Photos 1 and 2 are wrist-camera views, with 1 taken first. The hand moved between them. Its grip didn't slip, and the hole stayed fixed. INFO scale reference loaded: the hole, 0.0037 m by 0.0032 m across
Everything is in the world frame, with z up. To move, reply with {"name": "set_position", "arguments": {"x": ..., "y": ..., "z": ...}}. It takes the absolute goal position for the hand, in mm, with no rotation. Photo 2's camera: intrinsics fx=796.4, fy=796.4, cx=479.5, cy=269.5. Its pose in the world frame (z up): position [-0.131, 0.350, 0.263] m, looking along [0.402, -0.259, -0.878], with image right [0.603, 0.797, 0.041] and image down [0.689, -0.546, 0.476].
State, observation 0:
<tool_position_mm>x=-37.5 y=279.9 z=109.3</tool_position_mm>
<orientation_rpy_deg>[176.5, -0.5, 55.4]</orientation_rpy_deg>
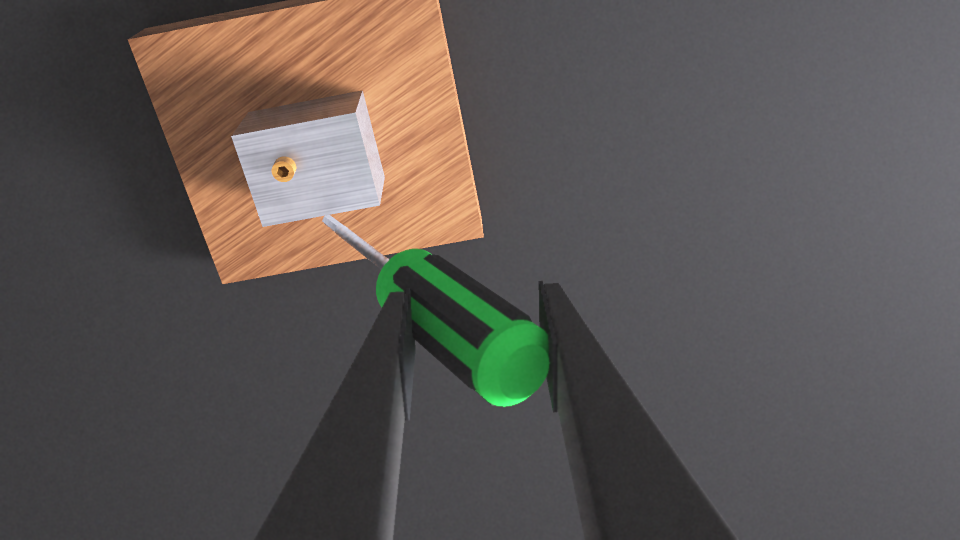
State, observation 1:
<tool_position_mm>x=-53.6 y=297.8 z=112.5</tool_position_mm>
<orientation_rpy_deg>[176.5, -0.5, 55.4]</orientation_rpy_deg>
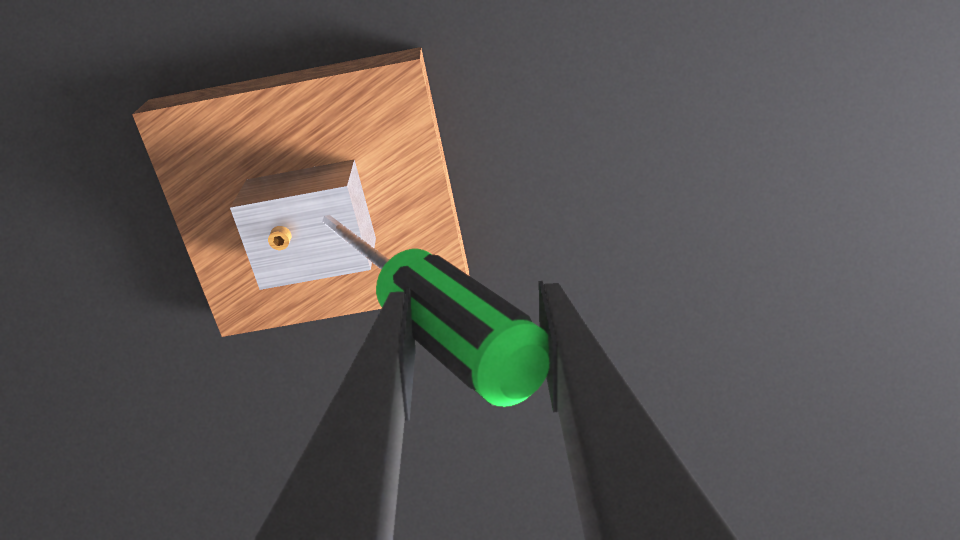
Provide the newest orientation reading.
[176.5, -0.5, 55.4]

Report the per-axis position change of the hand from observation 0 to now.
x=-16.1 y=17.9 z=3.2

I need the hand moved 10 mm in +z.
{"name": "set_position", "arguments": {"x": -53.6, "y": 297.8, "z": 122.5}}
